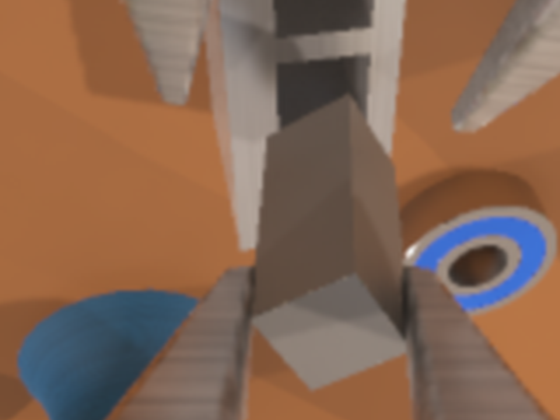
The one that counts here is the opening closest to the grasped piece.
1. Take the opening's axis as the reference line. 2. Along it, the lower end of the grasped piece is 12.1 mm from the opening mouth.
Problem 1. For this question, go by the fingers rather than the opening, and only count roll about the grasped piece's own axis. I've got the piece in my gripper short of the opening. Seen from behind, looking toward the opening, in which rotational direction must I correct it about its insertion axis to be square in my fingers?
Clockwise

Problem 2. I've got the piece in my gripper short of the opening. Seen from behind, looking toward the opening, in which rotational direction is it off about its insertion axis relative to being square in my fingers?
Counter-clockwise

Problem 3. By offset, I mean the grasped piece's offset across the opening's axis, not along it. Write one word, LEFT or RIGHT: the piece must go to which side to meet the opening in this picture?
RIGHT

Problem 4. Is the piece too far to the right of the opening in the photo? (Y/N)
N

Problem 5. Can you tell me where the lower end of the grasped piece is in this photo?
(331, 150)

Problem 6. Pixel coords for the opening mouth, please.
(323, 97)

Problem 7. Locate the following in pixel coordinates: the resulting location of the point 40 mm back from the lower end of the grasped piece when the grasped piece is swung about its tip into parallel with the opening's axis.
(391, 343)

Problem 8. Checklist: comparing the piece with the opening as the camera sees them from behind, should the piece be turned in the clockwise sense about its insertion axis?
Yes

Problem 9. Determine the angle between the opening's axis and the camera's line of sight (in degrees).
40 degrees

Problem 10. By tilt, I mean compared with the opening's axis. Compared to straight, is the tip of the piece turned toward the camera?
No

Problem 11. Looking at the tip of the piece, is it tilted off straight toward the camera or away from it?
Away

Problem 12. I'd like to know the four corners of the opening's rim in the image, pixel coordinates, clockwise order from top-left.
(275, 64), (370, 53), (366, 127), (278, 139)

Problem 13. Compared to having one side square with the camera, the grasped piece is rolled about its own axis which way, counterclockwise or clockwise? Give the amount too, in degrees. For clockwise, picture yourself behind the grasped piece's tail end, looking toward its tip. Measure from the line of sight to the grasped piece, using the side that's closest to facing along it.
Counterclockwise, 30 degrees

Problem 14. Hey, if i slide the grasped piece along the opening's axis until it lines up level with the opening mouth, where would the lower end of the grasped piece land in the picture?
(316, 104)

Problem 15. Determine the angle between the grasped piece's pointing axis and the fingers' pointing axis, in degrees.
0 degrees

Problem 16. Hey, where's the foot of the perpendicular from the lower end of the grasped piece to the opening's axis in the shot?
(337, 144)

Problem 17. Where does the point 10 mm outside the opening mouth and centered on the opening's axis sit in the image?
(335, 135)

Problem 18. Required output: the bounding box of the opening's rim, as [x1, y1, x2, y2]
[275, 53, 370, 139]

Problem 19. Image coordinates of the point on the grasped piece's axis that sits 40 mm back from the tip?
(331, 314)

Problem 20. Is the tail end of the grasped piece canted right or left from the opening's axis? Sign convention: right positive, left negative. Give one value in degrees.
-9

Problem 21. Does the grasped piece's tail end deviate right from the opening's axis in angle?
No

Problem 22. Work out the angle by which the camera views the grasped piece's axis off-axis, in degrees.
32 degrees

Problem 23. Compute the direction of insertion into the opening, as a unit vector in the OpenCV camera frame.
[-0.20, -0.76, 0.61]
